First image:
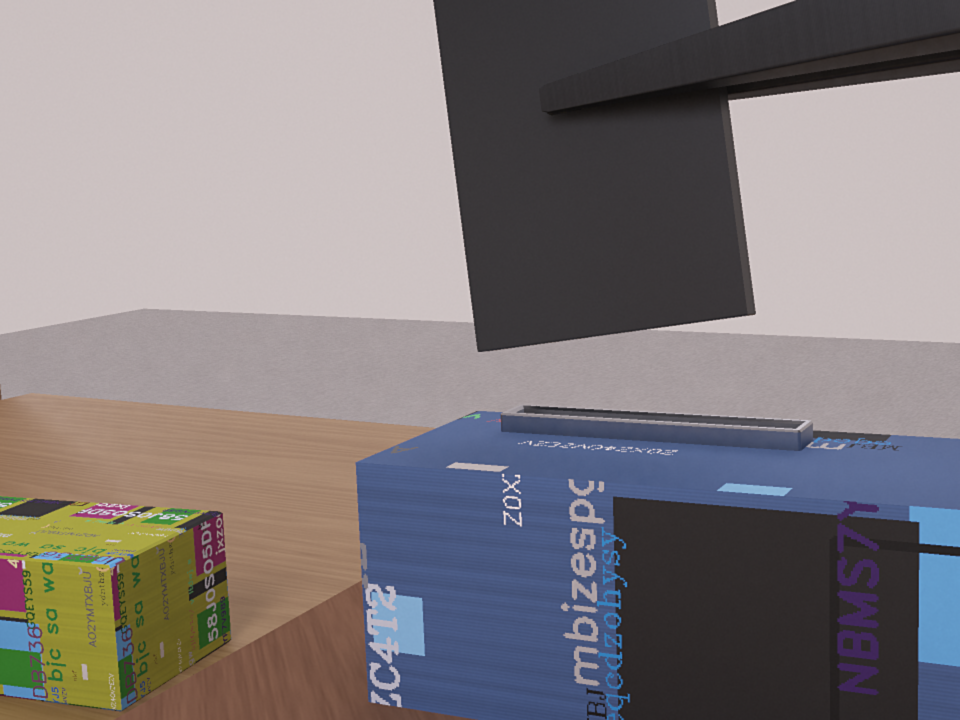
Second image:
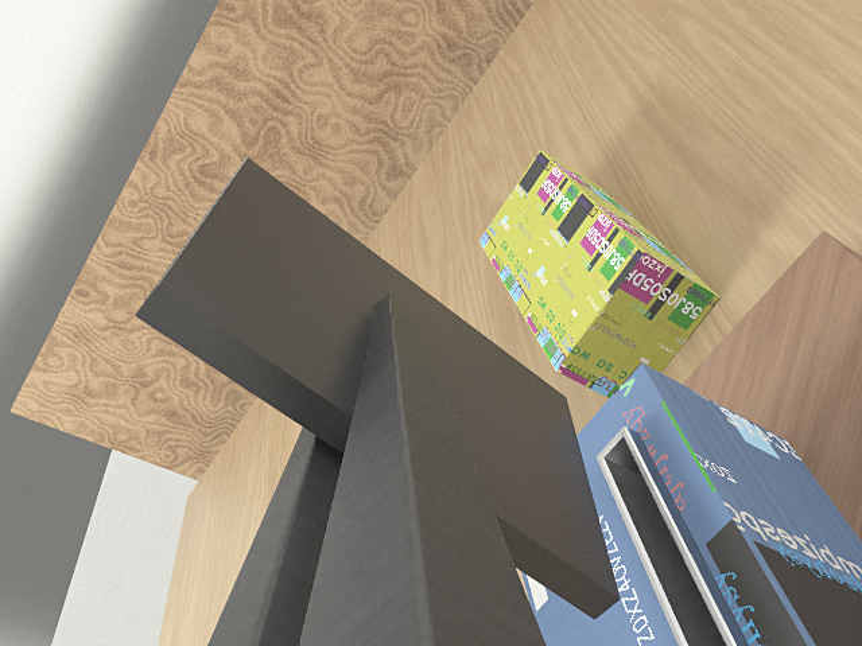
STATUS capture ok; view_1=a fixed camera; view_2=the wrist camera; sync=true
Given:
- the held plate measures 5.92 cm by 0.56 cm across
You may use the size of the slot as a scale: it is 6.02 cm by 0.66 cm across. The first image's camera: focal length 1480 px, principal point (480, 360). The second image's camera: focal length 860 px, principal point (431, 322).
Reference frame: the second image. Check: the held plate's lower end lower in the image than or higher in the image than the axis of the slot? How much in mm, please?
4.1 mm higher

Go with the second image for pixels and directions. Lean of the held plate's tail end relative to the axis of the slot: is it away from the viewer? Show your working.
If it were straight, the held plate would be seen about 54° from end-on
It's seen about 59° from end-on
Its tail end leans 59 - 54 = 5° away from the viewer, so its leading end points toward the viewer
Answer: yes

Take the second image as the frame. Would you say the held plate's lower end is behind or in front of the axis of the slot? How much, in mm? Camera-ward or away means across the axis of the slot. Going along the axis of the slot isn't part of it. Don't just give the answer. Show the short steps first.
The second image: leading end at (579, 491), slot at (660, 551)
The first image: leading end at (611, 334), slot at (651, 416)
Let g be the gap along the axis, d the offset away from the second image's camera, and s the offset downward in the second image
s ≈ -4.1 mm
In the second image it looks 17.1 mm out along the axis: 0.75 g + 0.66 d + 0.01 s = 17.1
In the first image it looks -7.7 mm across the axis (right is positive): -0.98 d + 0.21 s = -7.7
Solving: g = 16.7 mm, d = 7.0 mm
Answer: 7.0 mm behind

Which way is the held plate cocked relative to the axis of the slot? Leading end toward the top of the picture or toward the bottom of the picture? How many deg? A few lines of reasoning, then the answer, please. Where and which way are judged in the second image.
Leading end at (579, 491)
50 mm back along its center line: (366, 339)
If it were straight, that would be at (346, 388)
The difference has a component of 54.1 px toward the top of the picture
At about 6.01 px/mm, that's 54.1 / 6.01 = 9.0 mm
Its tail end leans asin(9.0 / 50) = 10° that way, so its leading end points toward the bottom of the picture
Answer: 10° down

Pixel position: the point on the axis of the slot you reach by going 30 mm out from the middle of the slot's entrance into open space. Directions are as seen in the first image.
(648, 269)

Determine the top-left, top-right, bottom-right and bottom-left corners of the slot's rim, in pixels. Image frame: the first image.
(510, 411), (523, 405), (802, 421), (793, 428)

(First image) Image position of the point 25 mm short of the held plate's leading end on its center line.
(596, 212)

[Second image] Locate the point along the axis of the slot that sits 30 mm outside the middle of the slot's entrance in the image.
(533, 496)

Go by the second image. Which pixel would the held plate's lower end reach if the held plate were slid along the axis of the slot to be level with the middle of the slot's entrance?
(644, 520)

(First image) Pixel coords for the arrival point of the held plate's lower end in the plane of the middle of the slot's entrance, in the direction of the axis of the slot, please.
(613, 414)
